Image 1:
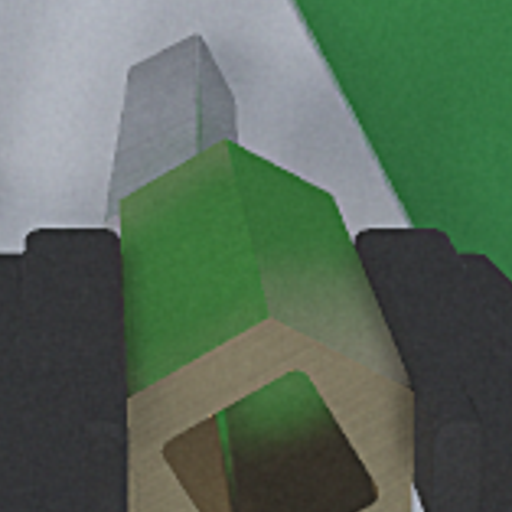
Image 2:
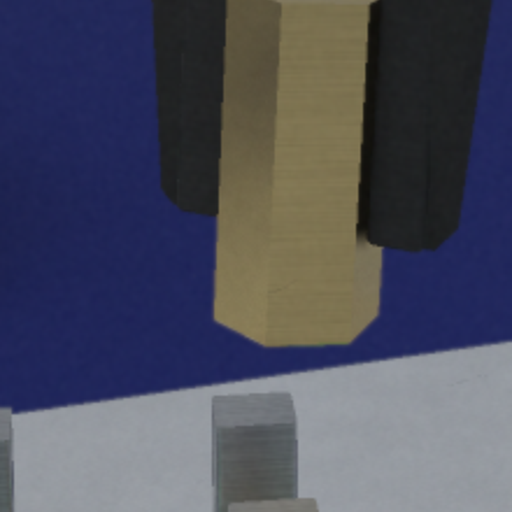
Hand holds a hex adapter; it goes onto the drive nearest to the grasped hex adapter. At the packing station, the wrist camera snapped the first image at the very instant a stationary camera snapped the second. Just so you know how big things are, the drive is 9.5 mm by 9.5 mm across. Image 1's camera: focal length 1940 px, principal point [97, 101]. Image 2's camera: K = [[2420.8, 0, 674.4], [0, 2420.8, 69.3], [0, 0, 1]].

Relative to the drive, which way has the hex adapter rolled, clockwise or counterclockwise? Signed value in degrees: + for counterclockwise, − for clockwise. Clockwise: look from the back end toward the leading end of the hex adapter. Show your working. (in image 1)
Across its leading end, its midline runs from [128, 311] to [325, 197]
Matched to the drive, that would run from [125, 306] to [328, 202]
So it's rolled about 3° counterclockwise
Answer: 3
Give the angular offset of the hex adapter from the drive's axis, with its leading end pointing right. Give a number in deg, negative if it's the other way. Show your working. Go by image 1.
Leading end at [226, 254]
30 mm back along its center line: [256, 400]
If it were straight, that would be at [231, 401]
The difference has a component of 24.4 px right
At about 15.49 px/mm, that's 24.4 / 15.49 = 1.6 mm
Its back end leans asin(1.6 / 30) = 3° that way, so its leading end points left
Answer: -3
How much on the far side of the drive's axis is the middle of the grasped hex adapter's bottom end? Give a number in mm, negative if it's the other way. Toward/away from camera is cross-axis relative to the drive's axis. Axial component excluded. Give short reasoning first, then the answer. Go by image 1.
Image 1: leading end at [226, 254], drive at [174, 246]
Image 2: leading end at [296, 318], drive at [253, 409]
Let g be the gap along the axis, d the offset away from image 1's camera, and s the offset to the right in image 1
s ≈ 4.3 mm
In image 1 it looks 0.5 mm out along the axis: 0.31 g + 0.95 d - 0.04 s = 0.5
In image 2 it looks 10.5 mm out along the axis: 0.92 g - 0.36 d - 0.16 s = 10.5
Solving: g = 11.0 mm, d = -2.9 mm
Answer: -2.9
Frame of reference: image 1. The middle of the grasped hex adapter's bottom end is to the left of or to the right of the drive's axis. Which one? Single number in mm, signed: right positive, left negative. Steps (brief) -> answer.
Leading end at [226, 254], drive at [174, 246]
Gap along the axis ≈ 11.0 mm
Pushed straight on, it lands at [224, 214]
Its miss has a component of 50.2 px right
Scale that way ≈ 11.72 px/mm
Offset = 50.2 / 11.72 = 4.3 mm
Answer: 4.3
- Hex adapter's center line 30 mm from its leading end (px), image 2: [309, 76]
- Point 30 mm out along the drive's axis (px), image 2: [252, 168]
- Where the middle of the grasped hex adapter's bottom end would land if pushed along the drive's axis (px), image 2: [296, 404]
